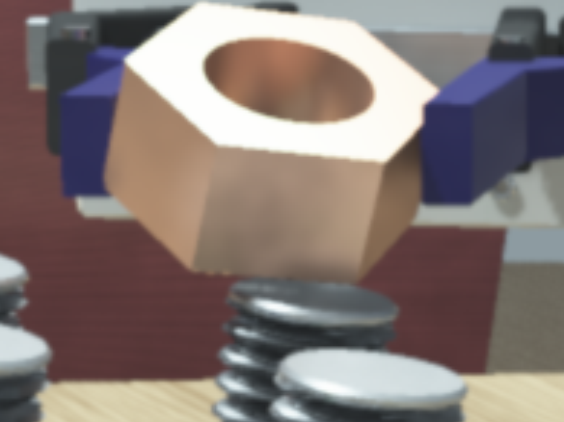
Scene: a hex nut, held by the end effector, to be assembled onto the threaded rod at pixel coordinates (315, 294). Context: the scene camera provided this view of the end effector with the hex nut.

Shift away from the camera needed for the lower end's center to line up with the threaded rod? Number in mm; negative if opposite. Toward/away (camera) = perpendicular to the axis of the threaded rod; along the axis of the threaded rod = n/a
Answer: -12.5

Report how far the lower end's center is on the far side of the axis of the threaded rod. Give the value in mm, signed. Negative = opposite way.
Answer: 12.5

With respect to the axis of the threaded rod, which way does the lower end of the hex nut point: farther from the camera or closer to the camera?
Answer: farther

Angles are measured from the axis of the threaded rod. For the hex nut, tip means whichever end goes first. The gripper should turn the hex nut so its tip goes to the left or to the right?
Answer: So the tip goes to the right.

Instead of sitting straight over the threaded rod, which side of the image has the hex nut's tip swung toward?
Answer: Left

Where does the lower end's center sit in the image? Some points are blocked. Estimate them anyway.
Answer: (262, 203)

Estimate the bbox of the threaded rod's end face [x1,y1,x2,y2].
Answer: [235, 276, 394, 313]

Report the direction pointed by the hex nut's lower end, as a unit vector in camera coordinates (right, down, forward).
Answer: [-0.27, 0.86, 0.42]

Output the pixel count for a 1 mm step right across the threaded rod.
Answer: 7.4

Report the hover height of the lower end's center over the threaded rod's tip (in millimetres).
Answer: 9.5 mm

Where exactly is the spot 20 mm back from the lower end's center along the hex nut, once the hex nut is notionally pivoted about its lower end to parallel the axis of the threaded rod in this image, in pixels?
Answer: (282, 64)

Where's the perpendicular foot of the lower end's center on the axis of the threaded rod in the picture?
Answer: (325, 227)
